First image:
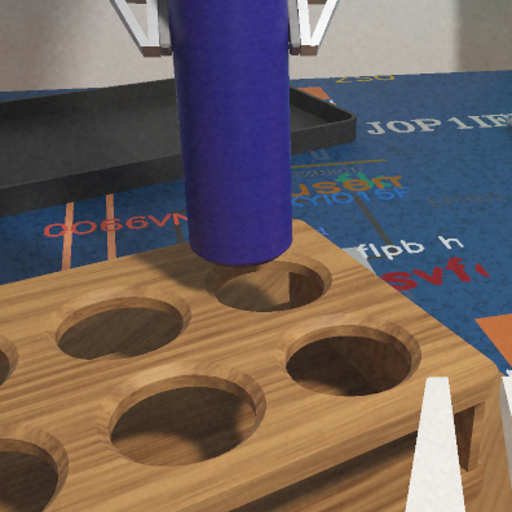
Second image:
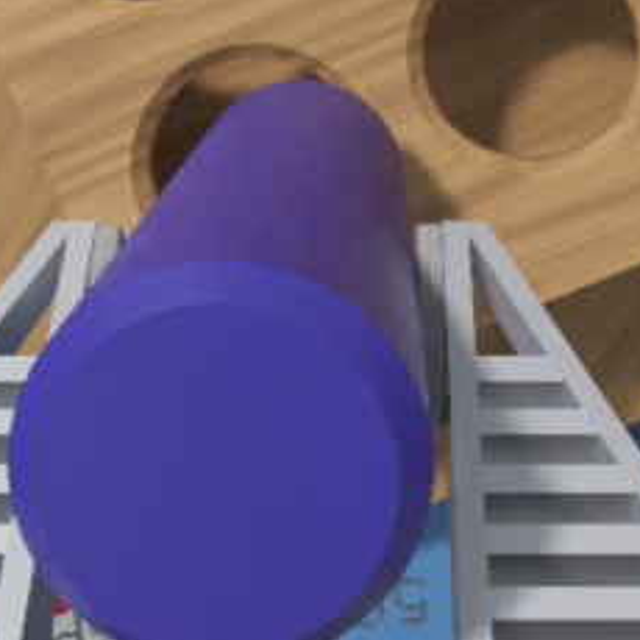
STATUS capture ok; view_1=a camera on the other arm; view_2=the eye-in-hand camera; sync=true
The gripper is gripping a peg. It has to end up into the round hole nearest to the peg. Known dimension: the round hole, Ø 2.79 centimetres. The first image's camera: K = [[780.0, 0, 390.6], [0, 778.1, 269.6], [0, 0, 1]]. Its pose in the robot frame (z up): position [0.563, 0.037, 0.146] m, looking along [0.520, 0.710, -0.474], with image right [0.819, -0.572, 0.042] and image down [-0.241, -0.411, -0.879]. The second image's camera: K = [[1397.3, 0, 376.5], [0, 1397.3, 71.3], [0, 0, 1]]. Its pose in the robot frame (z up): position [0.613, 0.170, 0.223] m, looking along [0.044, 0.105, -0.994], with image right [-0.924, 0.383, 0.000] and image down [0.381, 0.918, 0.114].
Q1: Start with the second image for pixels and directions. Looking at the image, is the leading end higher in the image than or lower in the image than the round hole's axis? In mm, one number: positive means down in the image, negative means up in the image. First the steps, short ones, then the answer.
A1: Leading end at (301, 179), round hole at (256, 168)
Gap along the axis ≈ 9.5 mm
Pushed straight in, it lands at (305, 165)
Its miss has a component of 3.2 px up in the image
Scale that way ≈ 7.81 px/mm
Offset = 3.2 / 7.81 = 0.4 mm
So: -0.4
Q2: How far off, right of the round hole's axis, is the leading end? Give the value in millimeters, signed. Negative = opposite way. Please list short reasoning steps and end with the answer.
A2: Leading end at (301, 179), round hole at (256, 168)
Gap along the axis ≈ 9.5 mm
Pushed straight in, it lands at (305, 165)
Its miss has a component of 49.6 px right
Scale that way ≈ 7.92 px/mm
Offset = 49.6 / 7.92 = 6.3 mm
So: 6.3
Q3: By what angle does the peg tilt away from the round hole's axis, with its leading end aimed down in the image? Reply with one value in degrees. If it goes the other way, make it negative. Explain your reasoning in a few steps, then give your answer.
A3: Leading end at (301, 179)
50 mm back along its center line: (270, 292)
If it were straight, that would be at (270, 292)
The difference has a component of 0.0 px down in the image
At about 11.62 px/mm, that's 0.0 / 11.62 = 0.0 mm
Its rear end leans asin(0.0 / 50) = 0° that way
So: 0
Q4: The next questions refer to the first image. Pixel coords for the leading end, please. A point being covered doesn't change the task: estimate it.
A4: (242, 247)
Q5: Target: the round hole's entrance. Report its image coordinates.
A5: (269, 279)
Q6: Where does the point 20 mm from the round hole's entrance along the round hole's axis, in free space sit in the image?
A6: (266, 206)
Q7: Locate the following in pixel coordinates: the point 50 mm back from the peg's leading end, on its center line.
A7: (230, 39)
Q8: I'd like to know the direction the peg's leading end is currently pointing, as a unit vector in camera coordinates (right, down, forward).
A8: [-0.04, 0.88, 0.47]
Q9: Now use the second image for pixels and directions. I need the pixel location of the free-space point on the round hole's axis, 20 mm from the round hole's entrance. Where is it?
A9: (241, 200)
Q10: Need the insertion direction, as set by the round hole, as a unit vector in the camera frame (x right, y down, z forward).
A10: [0.00, -0.11, 0.99]
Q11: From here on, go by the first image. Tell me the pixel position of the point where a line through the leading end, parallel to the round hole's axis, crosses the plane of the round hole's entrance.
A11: (243, 281)
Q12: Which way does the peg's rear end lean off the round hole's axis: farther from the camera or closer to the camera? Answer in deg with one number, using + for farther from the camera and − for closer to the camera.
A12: 0
